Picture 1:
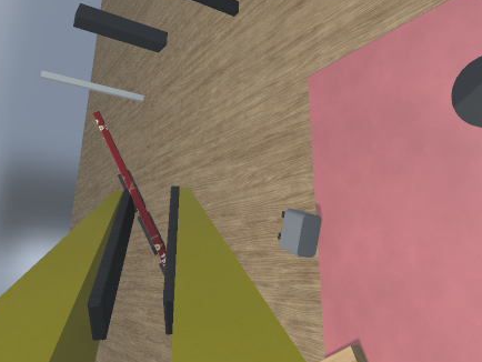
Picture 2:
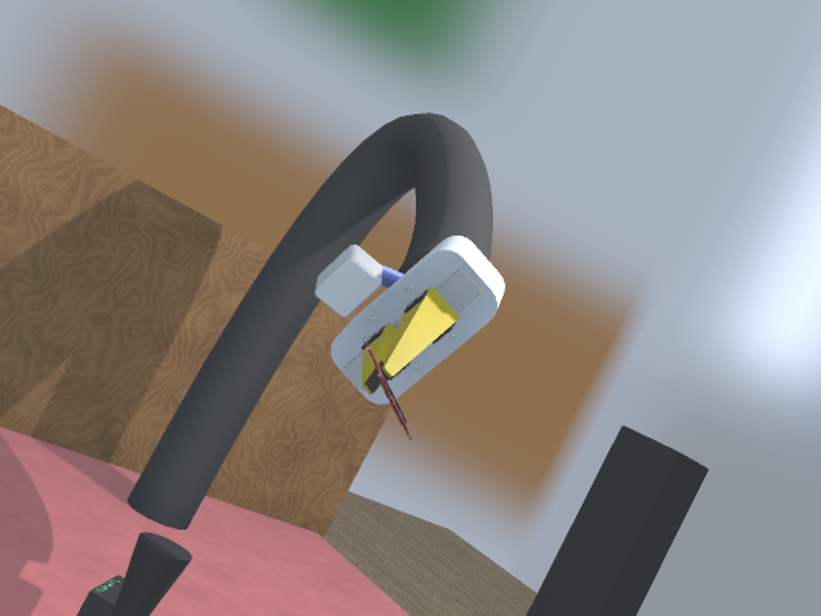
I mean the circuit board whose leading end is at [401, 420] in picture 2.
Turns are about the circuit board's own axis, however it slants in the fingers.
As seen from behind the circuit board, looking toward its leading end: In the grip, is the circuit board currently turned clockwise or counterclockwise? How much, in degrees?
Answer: 25° counterclockwise
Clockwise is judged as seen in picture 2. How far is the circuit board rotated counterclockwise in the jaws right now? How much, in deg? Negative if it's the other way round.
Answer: -25
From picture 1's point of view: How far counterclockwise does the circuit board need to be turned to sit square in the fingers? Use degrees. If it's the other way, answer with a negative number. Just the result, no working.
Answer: -25
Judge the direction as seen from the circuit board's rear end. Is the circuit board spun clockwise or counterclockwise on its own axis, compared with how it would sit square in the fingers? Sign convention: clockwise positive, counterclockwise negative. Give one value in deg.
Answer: -25
